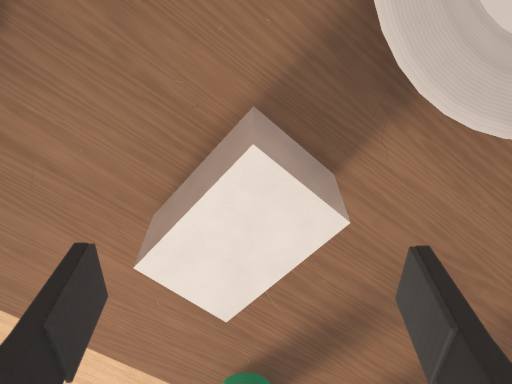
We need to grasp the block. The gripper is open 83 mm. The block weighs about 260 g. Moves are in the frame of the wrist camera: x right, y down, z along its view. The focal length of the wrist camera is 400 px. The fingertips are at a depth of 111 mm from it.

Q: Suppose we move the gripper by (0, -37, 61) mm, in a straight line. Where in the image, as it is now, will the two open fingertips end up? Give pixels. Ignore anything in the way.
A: (156, 155) and (349, 157)

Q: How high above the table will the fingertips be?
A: 51 mm

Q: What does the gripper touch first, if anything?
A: Nothing
